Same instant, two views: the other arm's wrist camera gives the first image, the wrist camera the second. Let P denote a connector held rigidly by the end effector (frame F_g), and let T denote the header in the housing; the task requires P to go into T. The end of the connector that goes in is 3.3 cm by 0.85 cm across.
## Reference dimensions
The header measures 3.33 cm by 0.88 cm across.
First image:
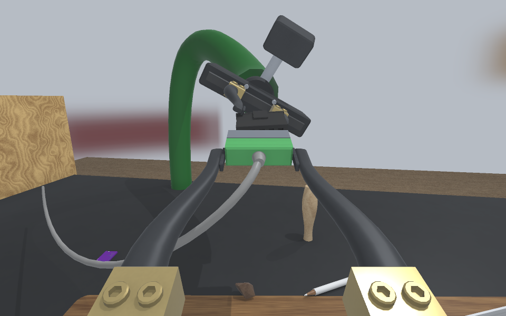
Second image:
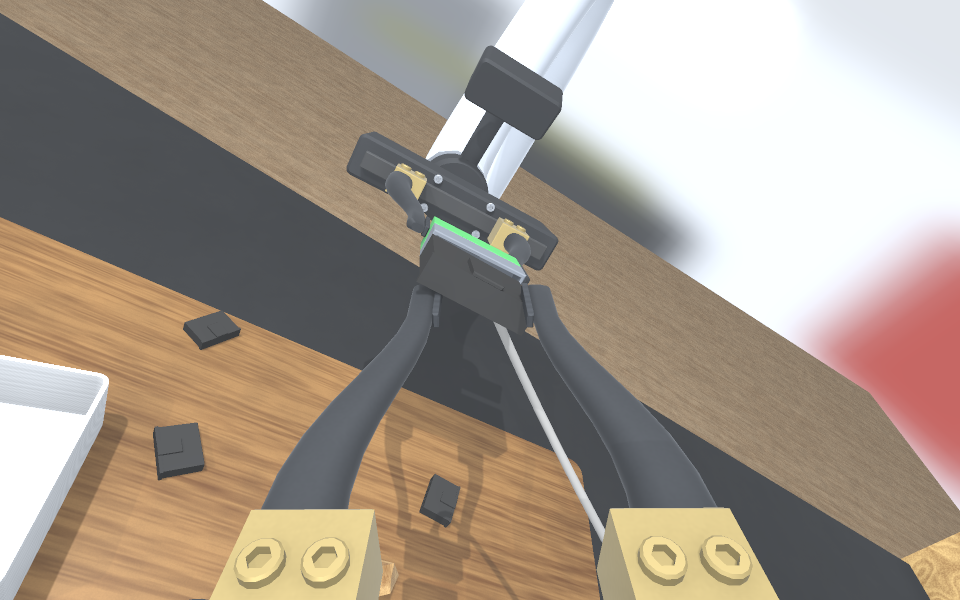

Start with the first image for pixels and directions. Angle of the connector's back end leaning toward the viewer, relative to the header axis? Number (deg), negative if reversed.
0
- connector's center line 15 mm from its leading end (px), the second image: (475, 284)

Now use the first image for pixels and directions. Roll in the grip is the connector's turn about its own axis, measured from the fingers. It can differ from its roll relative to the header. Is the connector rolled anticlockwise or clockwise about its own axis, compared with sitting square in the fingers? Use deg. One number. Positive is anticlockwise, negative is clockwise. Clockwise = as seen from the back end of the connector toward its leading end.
-31
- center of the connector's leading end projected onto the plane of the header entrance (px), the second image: (468, 261)
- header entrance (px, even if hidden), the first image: (258, 138)
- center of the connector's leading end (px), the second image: (470, 268)

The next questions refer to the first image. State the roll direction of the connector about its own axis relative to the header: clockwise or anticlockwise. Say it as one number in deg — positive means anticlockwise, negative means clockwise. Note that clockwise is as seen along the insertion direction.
-3
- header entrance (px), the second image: (473, 267)
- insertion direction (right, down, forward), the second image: [-0.09, -0.35, 0.93]
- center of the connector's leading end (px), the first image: (262, 131)

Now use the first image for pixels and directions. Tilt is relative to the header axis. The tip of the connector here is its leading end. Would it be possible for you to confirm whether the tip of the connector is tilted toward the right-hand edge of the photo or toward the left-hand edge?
It is tilted toward the right-hand edge.

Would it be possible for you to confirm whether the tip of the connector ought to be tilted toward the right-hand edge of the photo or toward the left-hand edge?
It ought to be tilted toward the left-hand edge.
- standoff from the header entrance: 8.4 mm

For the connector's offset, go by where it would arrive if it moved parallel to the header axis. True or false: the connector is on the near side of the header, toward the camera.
True

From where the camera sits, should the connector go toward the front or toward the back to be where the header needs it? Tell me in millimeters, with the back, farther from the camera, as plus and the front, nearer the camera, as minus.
+0.9 mm
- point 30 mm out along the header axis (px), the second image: (482, 298)
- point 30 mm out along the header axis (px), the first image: (257, 121)
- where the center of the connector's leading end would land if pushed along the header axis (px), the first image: (262, 136)
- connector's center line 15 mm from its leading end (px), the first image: (260, 123)
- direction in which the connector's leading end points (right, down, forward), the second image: [-0.11, -0.37, 0.92]

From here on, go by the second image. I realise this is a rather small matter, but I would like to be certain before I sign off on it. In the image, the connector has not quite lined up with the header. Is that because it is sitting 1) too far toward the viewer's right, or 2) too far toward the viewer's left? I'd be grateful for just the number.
2

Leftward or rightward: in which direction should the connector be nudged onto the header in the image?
Rightward
